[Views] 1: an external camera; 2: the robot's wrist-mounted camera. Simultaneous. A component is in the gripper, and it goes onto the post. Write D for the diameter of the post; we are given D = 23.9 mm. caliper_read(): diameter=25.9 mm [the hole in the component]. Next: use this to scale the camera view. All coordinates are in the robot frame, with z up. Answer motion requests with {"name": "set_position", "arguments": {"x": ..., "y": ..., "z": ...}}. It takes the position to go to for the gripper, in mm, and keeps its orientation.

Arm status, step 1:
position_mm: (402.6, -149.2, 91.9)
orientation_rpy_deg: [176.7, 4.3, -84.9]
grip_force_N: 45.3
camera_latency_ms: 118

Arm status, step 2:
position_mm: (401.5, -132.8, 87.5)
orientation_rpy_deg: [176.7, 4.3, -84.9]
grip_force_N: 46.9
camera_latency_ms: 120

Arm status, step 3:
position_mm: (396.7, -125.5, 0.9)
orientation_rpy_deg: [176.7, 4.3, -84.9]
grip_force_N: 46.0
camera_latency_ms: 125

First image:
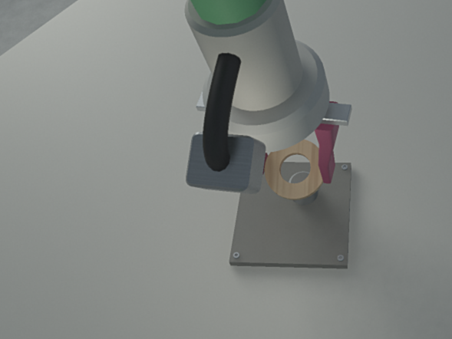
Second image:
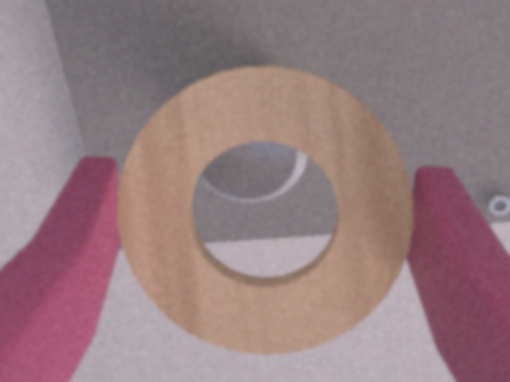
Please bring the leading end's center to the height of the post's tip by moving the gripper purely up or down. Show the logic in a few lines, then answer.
Now at (396.7, -125.5, 0.9)
Move by (0.0, 0.0, -14.4)
x: 396.7 + 0.0 = 396.7
y: -125.5 + 0.0 = -125.5
z: 0.9 - 14.4 = -13.5
Final answer: {"name": "set_position", "arguments": {"x": 396.7, "y": -125.5, "z": -13.5}}
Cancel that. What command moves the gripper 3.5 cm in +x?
{"name": "set_position", "arguments": {"x": 431.7, "y": -125.5, "z": 0.9}}
